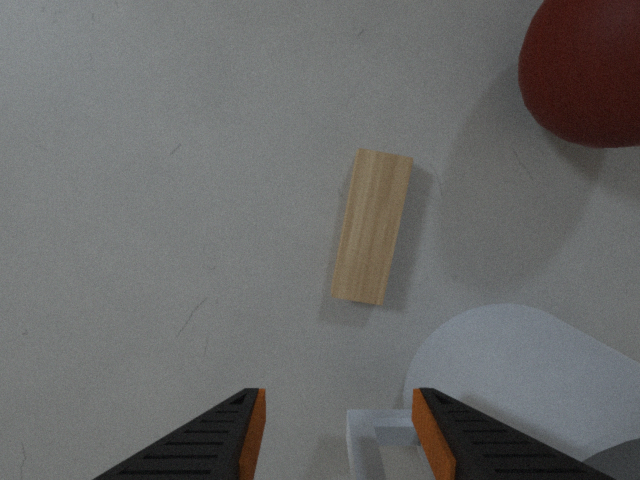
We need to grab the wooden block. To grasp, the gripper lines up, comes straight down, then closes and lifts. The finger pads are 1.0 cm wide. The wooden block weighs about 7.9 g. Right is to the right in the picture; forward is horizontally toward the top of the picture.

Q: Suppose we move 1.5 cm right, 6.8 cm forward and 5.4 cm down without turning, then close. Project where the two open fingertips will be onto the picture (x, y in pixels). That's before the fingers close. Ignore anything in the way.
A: (319, 161) and (419, 162)

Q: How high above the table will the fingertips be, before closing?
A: 0.3 cm

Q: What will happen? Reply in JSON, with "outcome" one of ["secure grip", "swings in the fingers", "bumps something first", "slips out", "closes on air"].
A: {"outcome": "secure grip"}

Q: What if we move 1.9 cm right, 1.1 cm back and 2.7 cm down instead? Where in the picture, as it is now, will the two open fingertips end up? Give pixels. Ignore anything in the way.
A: (331, 385) and (443, 385)

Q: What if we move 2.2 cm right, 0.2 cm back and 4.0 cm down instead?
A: (337, 343) and (439, 343)

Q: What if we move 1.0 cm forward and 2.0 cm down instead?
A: (274, 338) and (396, 338)

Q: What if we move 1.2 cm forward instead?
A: (264, 364) and (413, 364)
